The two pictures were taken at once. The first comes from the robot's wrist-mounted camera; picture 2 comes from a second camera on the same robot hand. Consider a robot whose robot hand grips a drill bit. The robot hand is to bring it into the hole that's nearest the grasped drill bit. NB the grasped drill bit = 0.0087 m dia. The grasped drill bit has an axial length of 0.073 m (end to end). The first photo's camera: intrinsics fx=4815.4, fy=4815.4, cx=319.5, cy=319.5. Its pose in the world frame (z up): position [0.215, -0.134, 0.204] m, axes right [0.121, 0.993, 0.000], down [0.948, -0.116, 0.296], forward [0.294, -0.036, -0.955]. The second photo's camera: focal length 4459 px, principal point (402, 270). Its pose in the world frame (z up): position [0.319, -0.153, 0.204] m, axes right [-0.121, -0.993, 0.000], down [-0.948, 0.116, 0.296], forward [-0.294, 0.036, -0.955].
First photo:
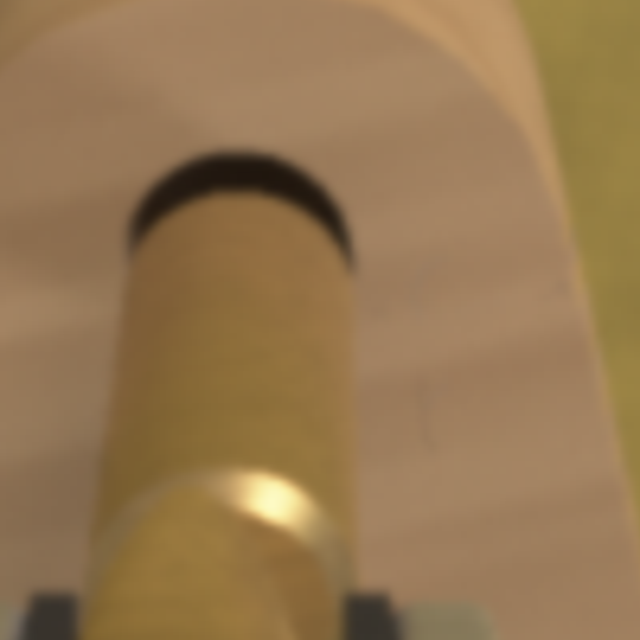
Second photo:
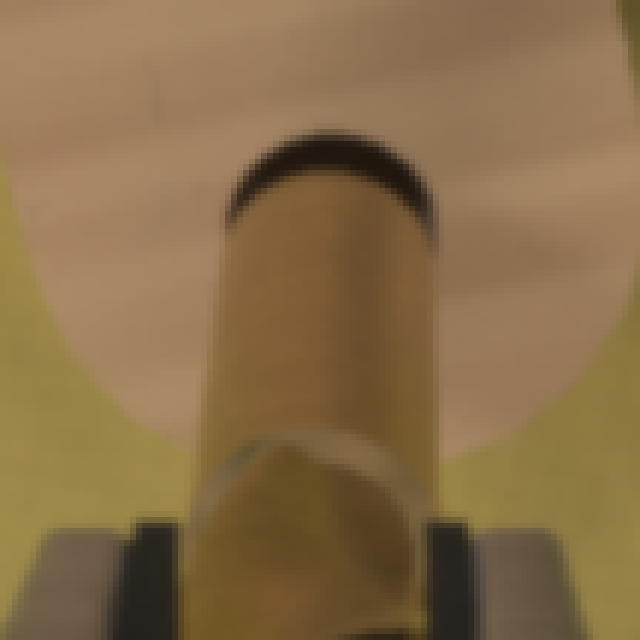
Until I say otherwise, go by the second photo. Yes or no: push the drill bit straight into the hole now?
Yes. It's lined up and straight, so slide it straight in.
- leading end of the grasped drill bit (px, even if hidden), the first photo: (238, 298)
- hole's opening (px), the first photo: (238, 262)
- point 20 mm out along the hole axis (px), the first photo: (228, 427)
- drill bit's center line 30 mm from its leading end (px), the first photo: (222, 577)
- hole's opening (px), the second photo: (331, 235)
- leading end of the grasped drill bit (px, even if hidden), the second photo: (327, 268)
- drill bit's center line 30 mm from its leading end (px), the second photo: (313, 526)
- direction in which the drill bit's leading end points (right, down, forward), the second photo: [0.00, -0.30, 0.96]
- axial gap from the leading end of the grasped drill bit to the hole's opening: 5 mm
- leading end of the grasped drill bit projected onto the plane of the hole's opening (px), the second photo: (328, 234)
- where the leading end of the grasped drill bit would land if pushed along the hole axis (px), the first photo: (240, 262)
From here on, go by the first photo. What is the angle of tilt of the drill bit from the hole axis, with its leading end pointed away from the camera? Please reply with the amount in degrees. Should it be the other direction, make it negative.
0
